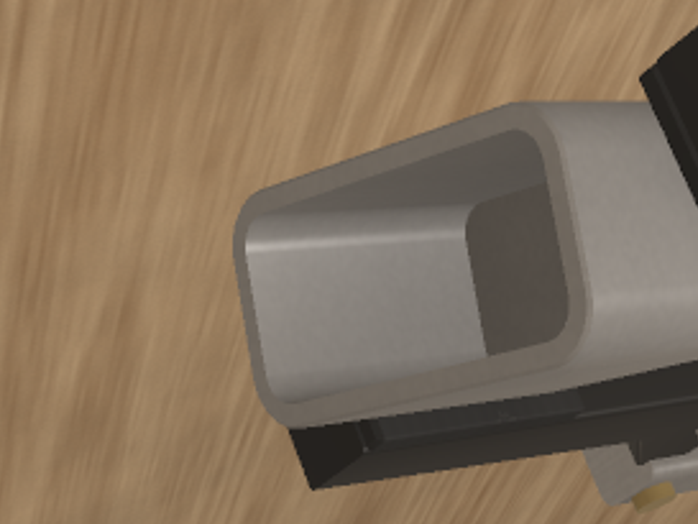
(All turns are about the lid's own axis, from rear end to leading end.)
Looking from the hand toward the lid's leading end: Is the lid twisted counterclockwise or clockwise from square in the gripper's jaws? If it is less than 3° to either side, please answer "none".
Counterclockwise

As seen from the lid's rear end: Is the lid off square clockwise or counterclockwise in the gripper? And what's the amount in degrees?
Counterclockwise, 17°

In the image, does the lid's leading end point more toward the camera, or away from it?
Toward

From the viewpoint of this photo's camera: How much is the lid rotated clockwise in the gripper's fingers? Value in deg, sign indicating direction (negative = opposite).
+17

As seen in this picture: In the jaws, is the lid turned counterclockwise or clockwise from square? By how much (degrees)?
Clockwise, 17°
